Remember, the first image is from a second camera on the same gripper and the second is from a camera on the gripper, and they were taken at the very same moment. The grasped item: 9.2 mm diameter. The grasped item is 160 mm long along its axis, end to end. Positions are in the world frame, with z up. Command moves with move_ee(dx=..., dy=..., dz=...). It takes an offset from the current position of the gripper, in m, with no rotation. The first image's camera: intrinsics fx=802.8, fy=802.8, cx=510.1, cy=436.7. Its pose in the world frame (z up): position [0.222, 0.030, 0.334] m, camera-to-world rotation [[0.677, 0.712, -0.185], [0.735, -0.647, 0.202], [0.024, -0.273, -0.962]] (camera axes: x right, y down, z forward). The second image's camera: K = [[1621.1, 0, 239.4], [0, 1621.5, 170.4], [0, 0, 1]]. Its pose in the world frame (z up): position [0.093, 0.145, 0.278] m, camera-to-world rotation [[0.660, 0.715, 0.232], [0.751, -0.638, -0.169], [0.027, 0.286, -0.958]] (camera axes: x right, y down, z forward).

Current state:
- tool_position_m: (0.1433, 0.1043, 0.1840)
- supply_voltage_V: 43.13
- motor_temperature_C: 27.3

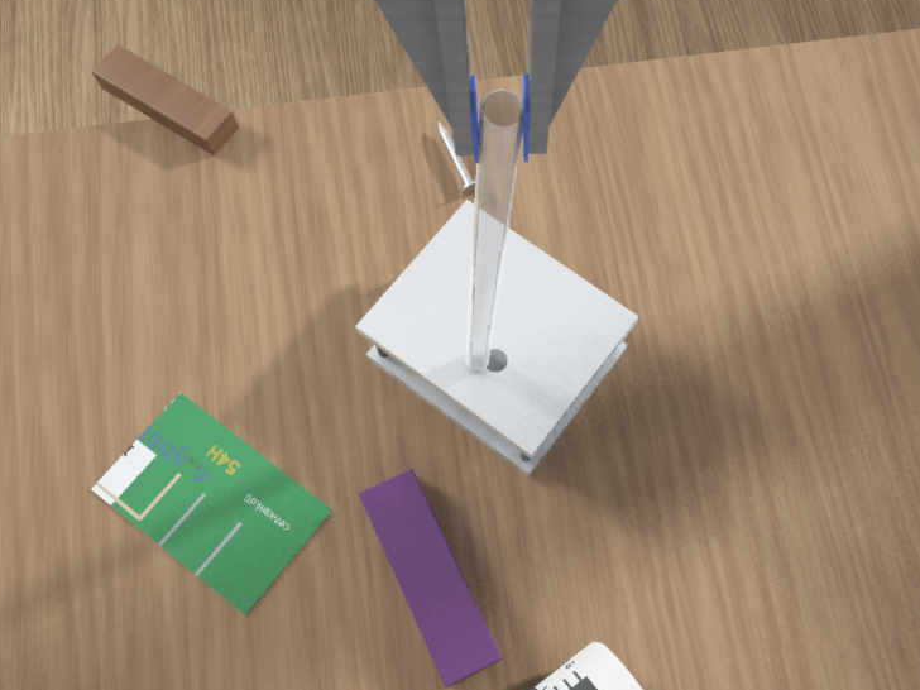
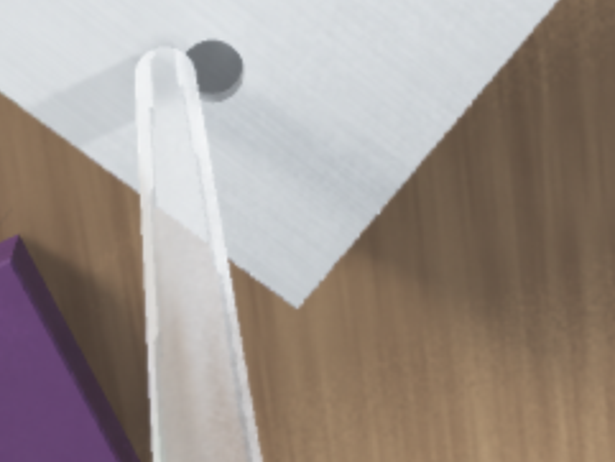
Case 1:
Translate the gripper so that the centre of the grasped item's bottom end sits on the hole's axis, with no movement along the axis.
move_ee(dx=0.0045, dy=0.0056, dz=0.0000)
